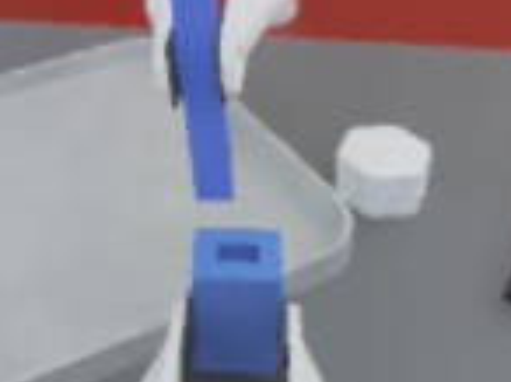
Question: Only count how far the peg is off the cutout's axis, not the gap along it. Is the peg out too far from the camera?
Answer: Yes

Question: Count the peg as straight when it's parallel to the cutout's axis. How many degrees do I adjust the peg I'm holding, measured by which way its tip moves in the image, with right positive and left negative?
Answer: -5.2°

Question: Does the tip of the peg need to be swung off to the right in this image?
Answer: No.

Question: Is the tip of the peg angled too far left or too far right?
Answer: Too far right

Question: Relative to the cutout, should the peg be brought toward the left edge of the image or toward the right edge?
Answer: It should be brought toward the right edge.

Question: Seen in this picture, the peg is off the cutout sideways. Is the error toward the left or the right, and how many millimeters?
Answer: Toward the left, 4.3 mm

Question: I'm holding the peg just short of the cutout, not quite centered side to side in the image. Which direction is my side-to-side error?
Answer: Leftward.
